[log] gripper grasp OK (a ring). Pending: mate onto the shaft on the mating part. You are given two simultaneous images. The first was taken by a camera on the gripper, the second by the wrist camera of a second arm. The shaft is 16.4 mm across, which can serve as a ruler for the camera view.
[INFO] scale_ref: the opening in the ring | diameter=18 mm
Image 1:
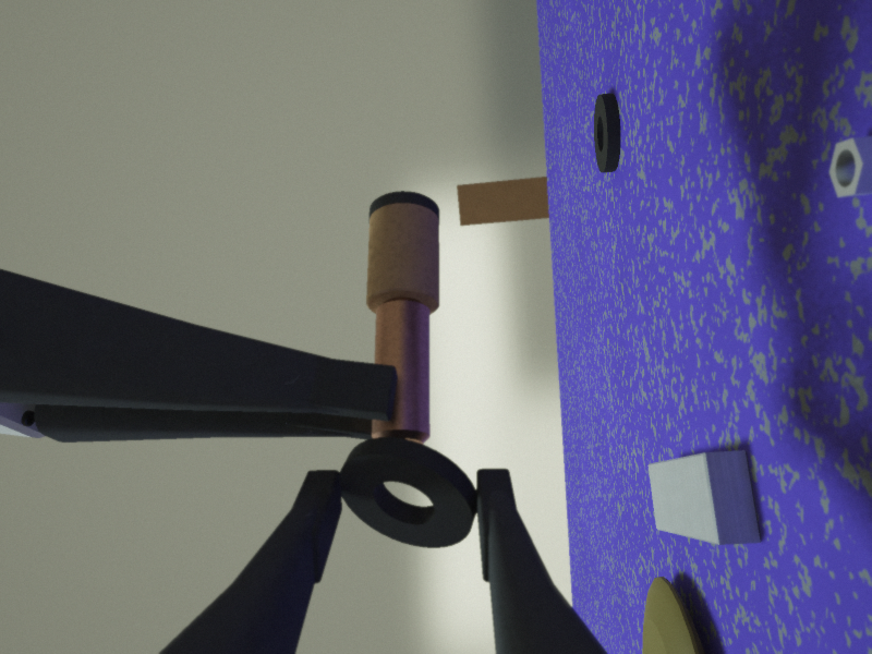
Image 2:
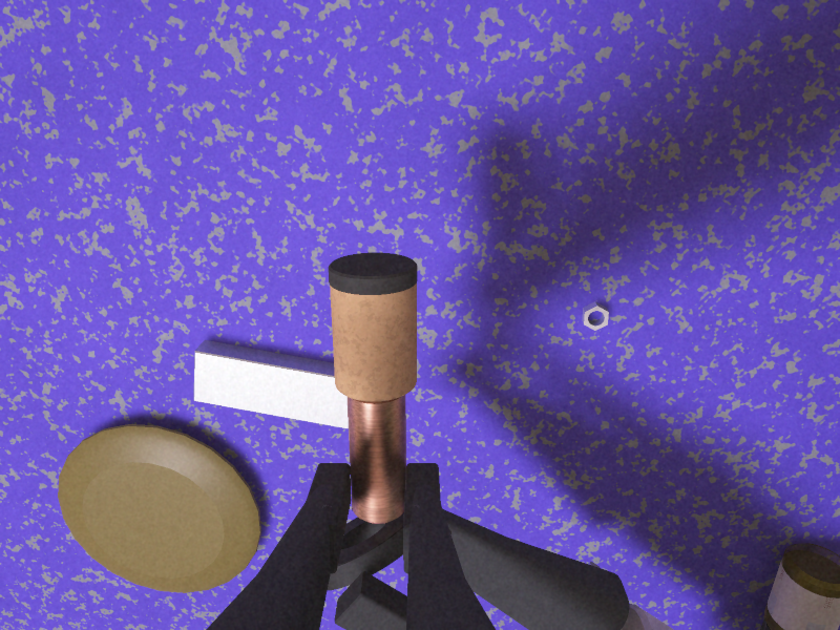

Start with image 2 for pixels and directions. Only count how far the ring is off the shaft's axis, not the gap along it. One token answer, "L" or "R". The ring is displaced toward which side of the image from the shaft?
L
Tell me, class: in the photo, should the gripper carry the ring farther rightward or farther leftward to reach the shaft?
It should carry it farther rightward.
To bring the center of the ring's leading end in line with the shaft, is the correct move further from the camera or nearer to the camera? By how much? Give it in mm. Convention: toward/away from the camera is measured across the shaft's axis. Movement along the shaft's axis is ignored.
Nearer, 3.3 mm
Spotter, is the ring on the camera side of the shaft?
No
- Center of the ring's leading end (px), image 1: (411, 485)
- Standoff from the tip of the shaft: 10.5 mm
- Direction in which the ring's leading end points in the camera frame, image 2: [-0.44, -0.90, -0.02]
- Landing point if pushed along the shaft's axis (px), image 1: (412, 448)
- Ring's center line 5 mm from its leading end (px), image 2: (368, 546)
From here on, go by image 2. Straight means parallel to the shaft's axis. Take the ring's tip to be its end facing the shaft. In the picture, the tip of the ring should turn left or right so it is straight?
right
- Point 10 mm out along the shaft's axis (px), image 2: (380, 537)
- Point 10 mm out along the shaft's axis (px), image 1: (400, 479)
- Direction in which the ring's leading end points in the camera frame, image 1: [0.31, -0.61, 0.73]
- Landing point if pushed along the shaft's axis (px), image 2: (360, 504)
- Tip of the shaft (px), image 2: (379, 510)
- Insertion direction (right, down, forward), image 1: [-0.01, -0.92, 0.39]
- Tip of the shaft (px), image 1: (401, 443)
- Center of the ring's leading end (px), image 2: (361, 532)
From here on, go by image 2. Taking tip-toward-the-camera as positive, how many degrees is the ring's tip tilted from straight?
-22 degrees
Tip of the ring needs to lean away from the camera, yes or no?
No
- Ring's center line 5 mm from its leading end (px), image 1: (405, 499)
